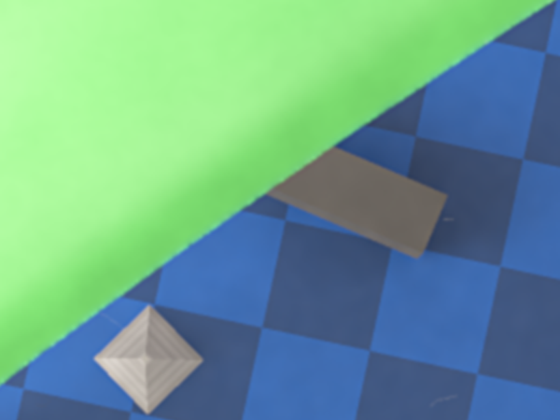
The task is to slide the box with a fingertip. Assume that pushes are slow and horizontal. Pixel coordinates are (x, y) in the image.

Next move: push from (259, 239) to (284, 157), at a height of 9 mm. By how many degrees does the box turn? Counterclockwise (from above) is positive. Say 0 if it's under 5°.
-29
